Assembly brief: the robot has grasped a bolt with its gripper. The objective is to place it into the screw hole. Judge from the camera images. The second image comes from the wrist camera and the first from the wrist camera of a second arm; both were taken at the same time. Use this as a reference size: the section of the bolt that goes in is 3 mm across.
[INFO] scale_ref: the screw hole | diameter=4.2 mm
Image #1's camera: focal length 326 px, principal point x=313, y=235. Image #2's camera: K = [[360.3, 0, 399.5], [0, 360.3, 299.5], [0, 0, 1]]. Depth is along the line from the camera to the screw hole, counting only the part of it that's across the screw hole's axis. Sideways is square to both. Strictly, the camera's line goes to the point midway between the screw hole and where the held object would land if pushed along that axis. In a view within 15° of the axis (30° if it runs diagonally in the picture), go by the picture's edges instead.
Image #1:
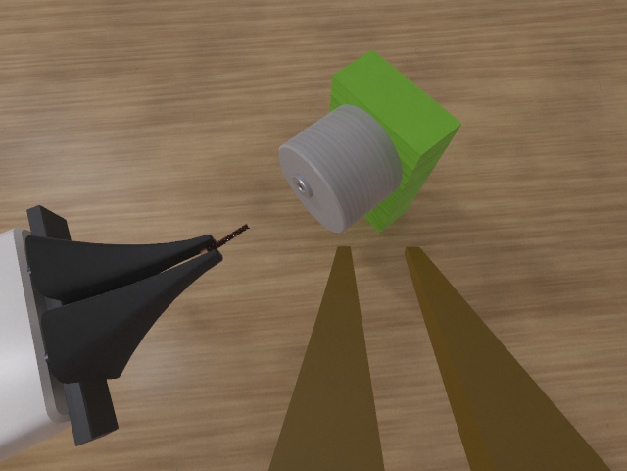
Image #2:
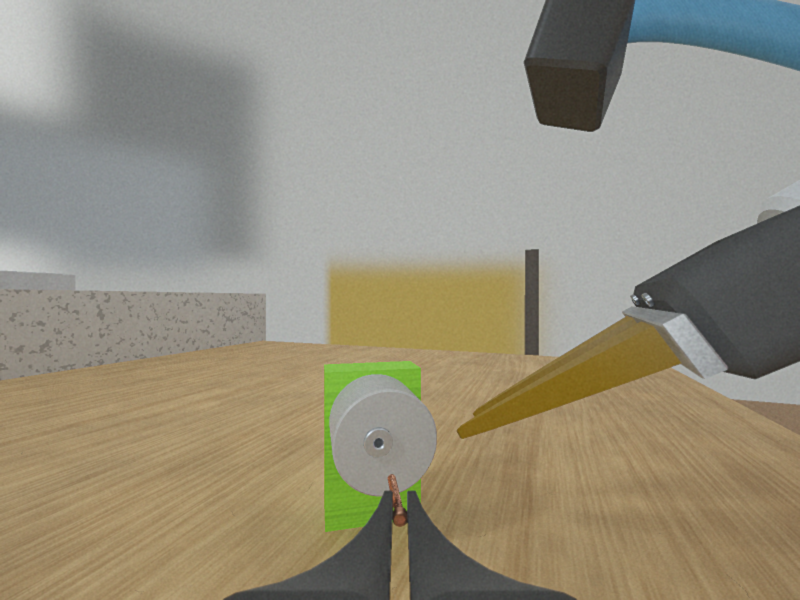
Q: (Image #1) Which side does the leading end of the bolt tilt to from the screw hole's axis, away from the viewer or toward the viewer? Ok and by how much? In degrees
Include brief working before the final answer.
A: If it were straight, the bolt would be seen about 85° from end-on
It's seen about 90° from end-on
Its rear end leans 90 - 85 = 5° away from the viewer, so its leading end points toward the viewer
So: 5 deg toward

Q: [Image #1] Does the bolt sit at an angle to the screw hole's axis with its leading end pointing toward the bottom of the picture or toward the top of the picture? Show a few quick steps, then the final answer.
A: Leading end at x=248, y=225
20 mm back along its center line: x=207, y=251
If it were straight, that would be at x=209, y=253
The difference has a component of 2.7 px toward the top of the picture
At about 2.41 px/mm, that's 2.7 / 2.41 = 1.1 mm
Its rear end leans asin(1.1 / 20) = 3° that way, so its leading end points toward the bottom of the picture
So: Down

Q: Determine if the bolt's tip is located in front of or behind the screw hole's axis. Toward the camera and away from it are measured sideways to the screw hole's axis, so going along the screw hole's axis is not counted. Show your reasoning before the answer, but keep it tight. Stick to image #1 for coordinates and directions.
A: Image #1: leading end at x=248, y=225, screw hole at x=300, y=187
Image #2: leading end at x=391, y=477, screw hole at x=378, y=443
Let g be the gap along the axis, d the offset away from image #1's camera, and s the offset downward in image #1
s ≈ 0.0 mm
In image #1 it looks 27.7 mm out along the axis: 0.96 g + 0.28 d = 27.7
In image #2 it looks -0.7 mm across the axis (right is positive): -0.74 d + 0.68 s = -0.7
Solving: g = 28.6 mm, d = 0.9 mm
So: Behind

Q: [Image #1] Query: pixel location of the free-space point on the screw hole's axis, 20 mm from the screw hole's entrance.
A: x=264, y=213

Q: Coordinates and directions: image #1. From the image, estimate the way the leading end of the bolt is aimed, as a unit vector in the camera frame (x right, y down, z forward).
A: [0.82, -0.55, 0.15]

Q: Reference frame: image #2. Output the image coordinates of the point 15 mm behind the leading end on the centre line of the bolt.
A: x=397, y=503

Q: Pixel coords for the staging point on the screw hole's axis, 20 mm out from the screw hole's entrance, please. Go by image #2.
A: x=387, y=464

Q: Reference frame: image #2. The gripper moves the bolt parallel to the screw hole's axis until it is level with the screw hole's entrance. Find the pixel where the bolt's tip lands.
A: x=377, y=445

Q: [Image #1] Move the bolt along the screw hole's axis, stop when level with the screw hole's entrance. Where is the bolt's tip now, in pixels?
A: x=299, y=187

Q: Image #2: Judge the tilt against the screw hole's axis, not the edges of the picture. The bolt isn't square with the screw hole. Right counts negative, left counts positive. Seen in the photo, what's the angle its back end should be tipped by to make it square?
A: -6°

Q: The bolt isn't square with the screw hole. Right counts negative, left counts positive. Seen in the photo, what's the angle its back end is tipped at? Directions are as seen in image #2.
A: 6°
